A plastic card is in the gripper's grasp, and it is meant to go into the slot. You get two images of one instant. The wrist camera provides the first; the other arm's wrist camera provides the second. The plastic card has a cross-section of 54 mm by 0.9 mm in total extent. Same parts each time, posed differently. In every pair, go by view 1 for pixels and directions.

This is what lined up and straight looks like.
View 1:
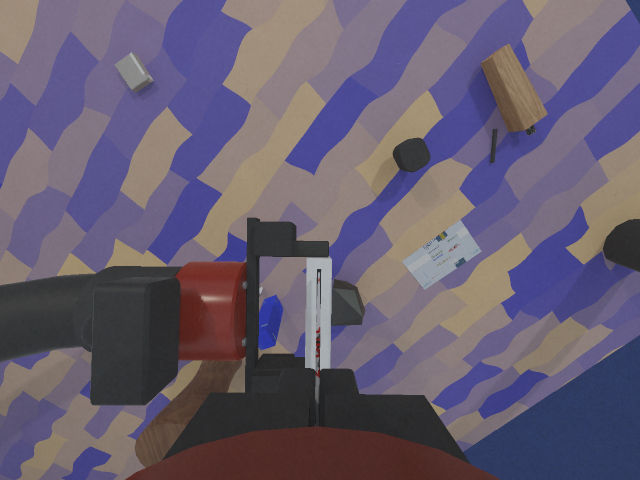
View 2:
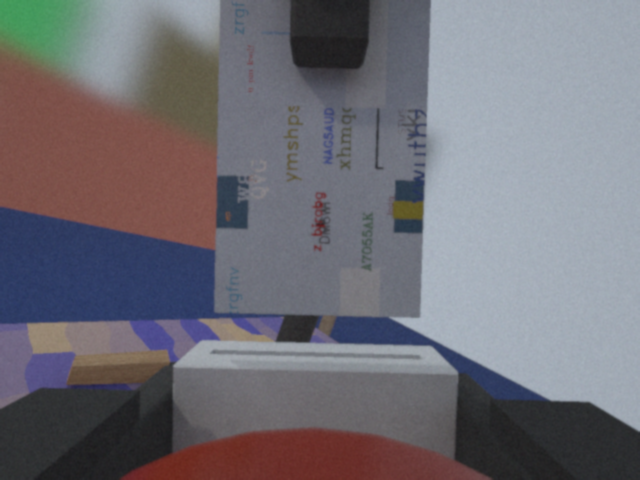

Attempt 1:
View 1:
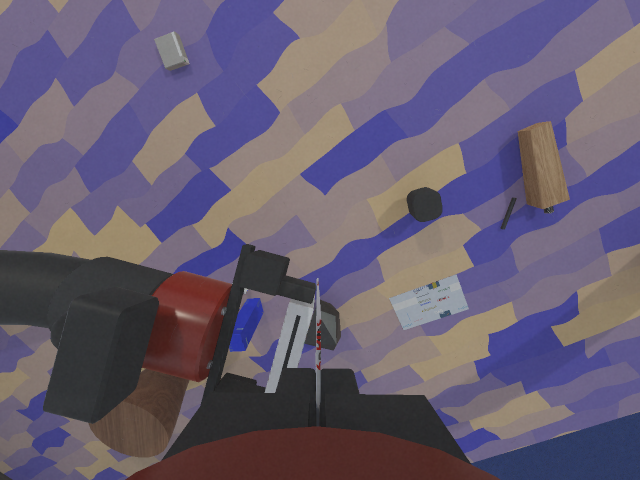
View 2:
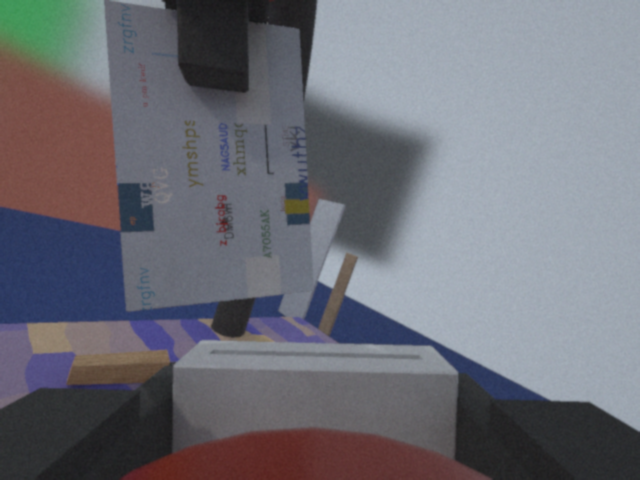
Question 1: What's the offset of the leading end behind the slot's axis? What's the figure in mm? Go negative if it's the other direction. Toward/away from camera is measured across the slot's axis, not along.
-26.4

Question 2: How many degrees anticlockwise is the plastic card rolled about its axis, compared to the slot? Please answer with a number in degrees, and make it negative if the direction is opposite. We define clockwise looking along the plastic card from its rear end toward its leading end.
15

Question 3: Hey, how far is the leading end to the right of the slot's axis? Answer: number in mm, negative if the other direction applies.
13.6

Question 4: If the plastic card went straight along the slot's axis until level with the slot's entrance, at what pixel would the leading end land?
(317, 321)

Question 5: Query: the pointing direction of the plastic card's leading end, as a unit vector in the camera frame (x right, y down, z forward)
[-0.01, 0.04, 1.00]

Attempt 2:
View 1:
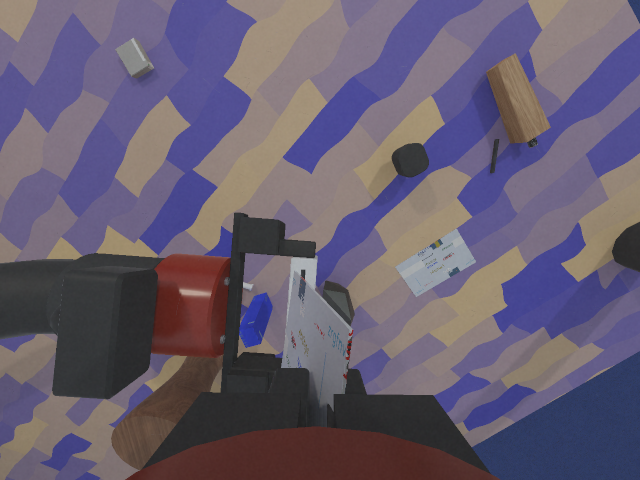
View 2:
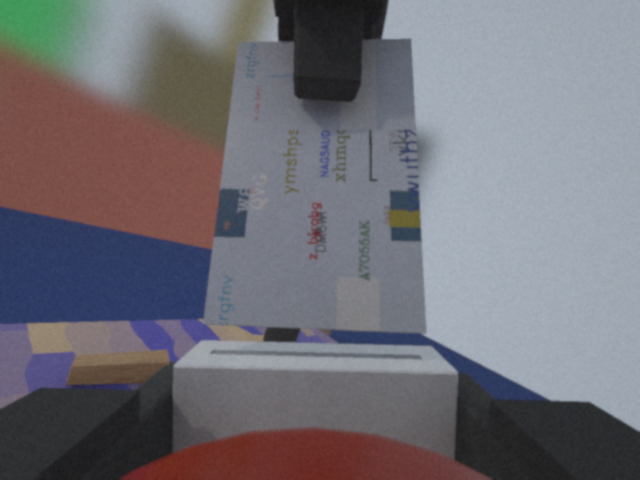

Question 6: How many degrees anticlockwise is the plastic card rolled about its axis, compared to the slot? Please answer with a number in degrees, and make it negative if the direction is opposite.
-3

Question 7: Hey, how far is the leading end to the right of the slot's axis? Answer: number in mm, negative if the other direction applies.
-5.6

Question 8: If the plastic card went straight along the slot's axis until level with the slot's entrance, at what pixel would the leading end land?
(290, 315)

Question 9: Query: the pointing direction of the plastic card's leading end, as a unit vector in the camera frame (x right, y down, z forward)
[-0.23, -0.03, 0.97]

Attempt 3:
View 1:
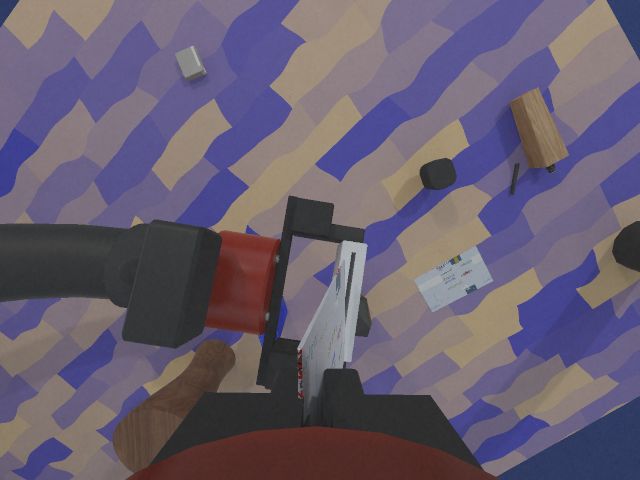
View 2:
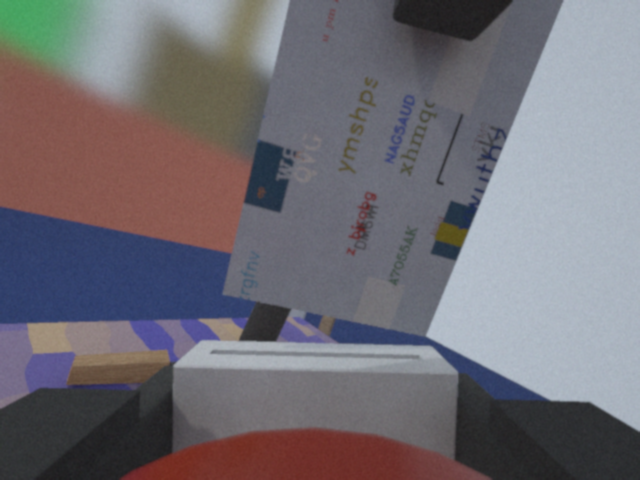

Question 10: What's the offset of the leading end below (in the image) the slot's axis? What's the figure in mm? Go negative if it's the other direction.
3.0

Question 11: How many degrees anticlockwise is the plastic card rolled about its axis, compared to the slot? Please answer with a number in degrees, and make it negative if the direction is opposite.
8

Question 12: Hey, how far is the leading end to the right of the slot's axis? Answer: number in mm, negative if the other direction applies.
-2.9

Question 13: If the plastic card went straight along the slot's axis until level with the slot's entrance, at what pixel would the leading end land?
(341, 305)

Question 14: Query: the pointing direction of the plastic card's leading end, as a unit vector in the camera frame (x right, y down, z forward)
[0.19, -0.13, 0.97]

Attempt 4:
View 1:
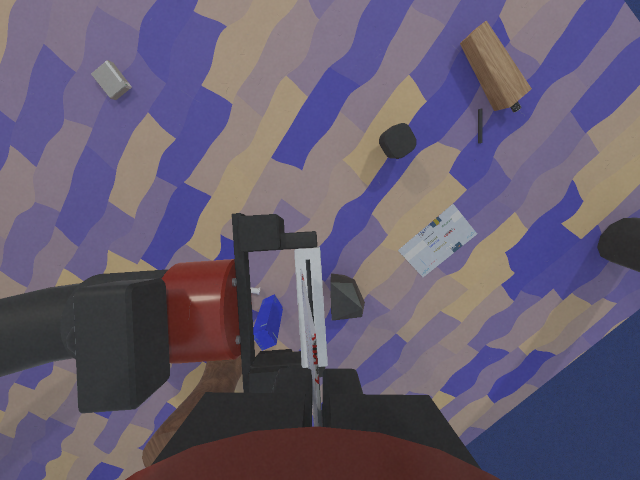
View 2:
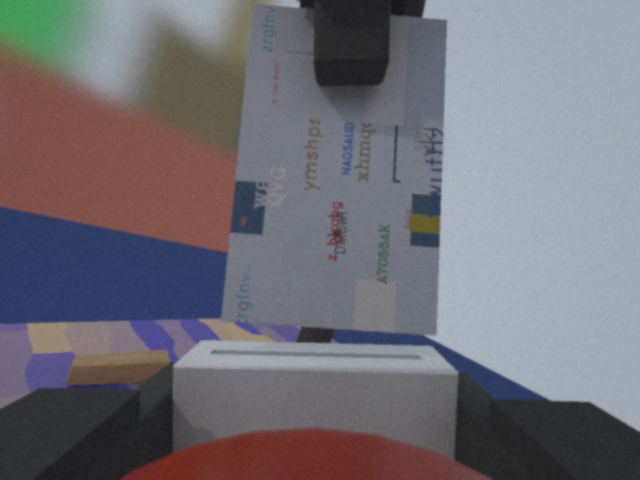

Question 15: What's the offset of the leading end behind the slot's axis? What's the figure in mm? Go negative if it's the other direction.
3.7

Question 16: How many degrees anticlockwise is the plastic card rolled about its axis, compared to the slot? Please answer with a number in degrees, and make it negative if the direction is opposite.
1

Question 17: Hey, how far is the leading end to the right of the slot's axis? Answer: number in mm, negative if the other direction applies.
-2.4

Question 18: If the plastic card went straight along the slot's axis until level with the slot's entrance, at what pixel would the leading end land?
(305, 313)

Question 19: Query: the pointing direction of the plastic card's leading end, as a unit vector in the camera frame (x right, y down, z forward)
[-0.10, -0.04, 0.99]

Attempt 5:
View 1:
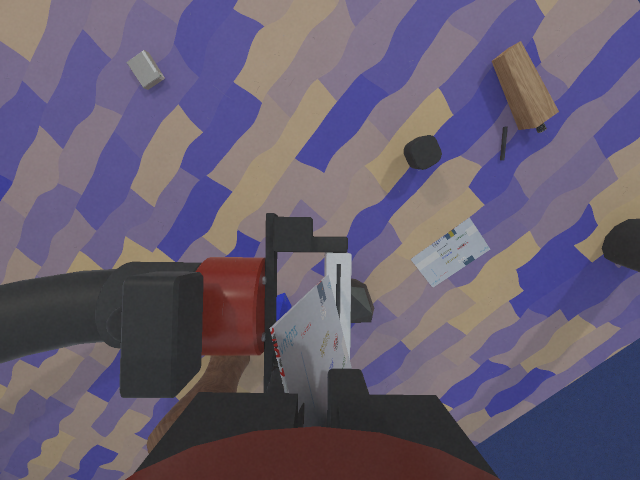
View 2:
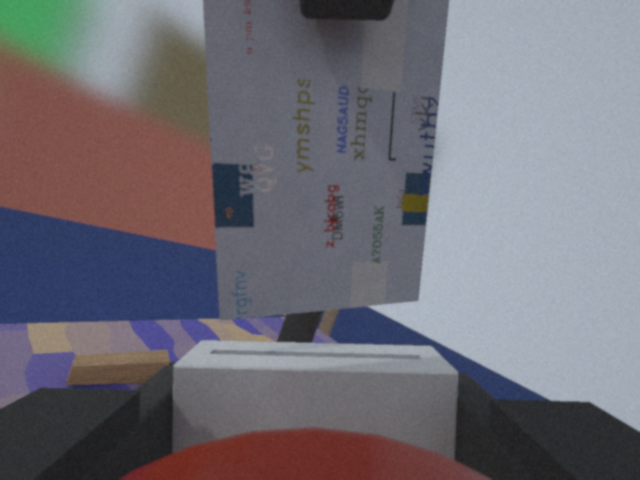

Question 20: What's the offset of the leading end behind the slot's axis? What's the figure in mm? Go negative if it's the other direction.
3.0

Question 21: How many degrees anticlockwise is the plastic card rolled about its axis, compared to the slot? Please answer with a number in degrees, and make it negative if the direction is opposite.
15

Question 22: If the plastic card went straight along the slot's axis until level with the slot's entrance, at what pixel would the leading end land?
(338, 317)

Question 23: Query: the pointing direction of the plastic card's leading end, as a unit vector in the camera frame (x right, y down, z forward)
[0.17, 0.00, 0.99]
